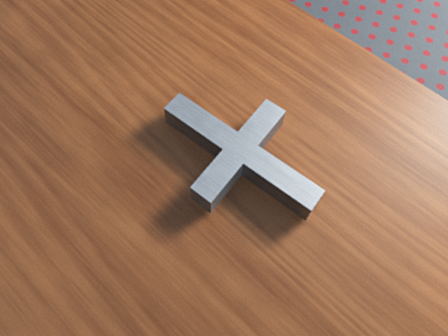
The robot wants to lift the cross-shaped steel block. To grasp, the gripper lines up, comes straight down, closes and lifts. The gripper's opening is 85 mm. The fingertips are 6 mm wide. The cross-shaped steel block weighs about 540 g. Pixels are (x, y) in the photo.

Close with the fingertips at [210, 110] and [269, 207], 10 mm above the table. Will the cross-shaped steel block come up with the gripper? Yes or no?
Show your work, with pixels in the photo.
Way in: clear.
The fingers overlap it by 10 mm from their tips.
They meet a corner or a slope.
That's too steep for friction to hold.
Answer: No
